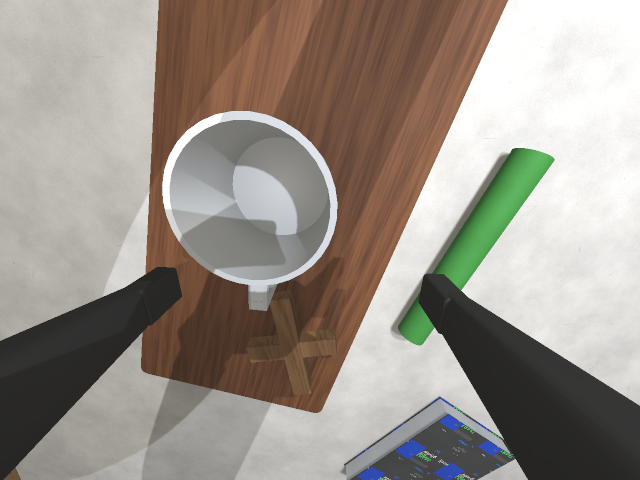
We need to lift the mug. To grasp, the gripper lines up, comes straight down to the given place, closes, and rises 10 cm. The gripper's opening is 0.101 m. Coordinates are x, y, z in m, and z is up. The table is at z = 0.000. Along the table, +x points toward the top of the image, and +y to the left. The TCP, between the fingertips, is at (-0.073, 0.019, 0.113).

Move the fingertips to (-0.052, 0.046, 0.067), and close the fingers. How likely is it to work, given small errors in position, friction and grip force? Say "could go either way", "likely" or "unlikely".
likely

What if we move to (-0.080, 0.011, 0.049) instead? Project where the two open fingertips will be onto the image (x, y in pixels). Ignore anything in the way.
(248, 244) and (393, 247)
